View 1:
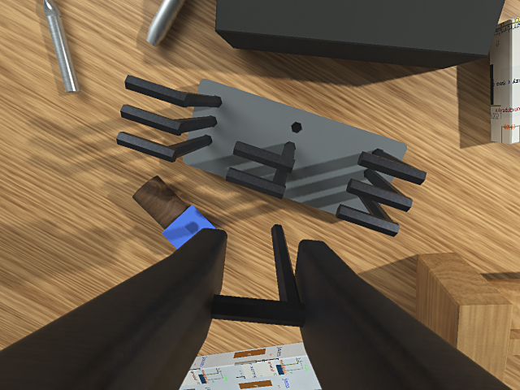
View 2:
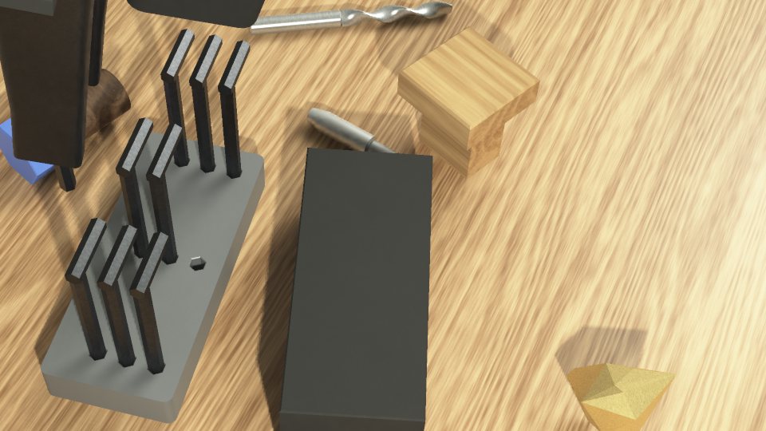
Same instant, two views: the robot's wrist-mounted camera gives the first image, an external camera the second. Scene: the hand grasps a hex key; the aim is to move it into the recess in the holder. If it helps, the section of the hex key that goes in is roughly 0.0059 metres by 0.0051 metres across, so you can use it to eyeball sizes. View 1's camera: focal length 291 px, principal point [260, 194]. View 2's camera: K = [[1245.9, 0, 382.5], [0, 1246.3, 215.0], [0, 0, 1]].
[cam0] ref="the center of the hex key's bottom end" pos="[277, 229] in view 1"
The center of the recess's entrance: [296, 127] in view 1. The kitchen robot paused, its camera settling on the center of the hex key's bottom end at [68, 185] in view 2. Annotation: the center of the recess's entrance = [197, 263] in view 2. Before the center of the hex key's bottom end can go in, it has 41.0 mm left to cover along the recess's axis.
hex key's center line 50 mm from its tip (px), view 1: [288, 294]
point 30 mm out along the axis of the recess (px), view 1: [295, 132]
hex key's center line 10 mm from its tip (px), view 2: [64, 170]
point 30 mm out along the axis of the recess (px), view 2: [191, 216]
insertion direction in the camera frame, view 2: [-0.05, 0.60, 0.80]
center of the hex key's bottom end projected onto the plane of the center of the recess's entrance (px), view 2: [85, 252]
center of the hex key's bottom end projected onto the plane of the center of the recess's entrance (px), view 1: [282, 201]

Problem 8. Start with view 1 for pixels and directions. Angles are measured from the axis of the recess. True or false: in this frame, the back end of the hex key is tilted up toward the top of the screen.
True

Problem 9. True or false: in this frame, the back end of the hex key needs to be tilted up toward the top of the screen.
False

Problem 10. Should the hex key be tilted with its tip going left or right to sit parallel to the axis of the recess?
right

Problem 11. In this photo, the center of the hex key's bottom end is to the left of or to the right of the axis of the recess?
left

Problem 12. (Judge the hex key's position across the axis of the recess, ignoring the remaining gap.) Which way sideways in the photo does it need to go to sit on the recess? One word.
right

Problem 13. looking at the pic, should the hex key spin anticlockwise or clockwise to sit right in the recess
clockwise

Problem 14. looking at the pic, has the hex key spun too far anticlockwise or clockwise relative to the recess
anticlockwise

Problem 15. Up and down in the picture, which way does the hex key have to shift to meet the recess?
Up

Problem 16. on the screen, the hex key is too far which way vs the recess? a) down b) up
a
